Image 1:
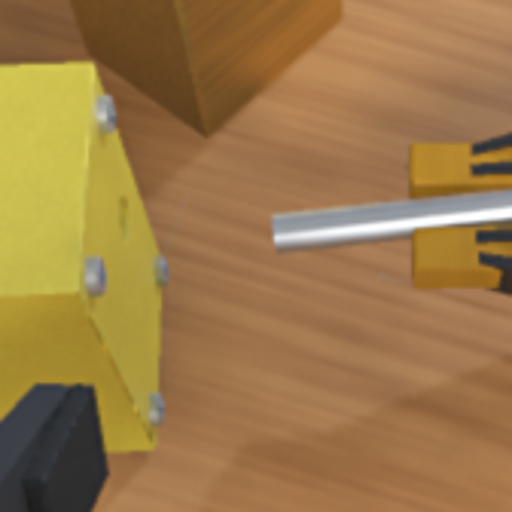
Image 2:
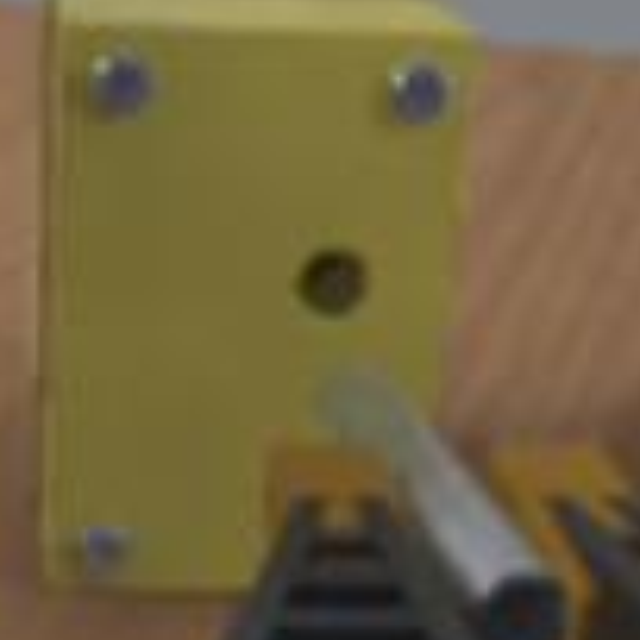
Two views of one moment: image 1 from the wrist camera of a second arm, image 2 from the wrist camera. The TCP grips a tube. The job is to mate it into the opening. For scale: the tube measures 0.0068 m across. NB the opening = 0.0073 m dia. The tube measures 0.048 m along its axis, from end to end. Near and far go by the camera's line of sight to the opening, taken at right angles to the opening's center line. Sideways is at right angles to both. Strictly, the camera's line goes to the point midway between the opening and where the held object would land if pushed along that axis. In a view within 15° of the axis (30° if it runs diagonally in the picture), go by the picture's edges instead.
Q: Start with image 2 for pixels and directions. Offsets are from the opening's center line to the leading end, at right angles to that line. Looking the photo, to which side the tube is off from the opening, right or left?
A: Left
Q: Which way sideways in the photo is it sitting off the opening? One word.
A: left
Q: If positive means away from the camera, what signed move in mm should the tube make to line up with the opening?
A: -1.1 mm
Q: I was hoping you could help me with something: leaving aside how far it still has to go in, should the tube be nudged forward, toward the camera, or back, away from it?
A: forward
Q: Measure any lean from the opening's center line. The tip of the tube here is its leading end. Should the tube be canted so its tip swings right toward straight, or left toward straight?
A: Right
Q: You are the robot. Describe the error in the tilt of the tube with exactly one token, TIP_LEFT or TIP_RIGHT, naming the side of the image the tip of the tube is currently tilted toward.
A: TIP_LEFT
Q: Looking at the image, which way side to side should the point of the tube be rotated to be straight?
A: Right
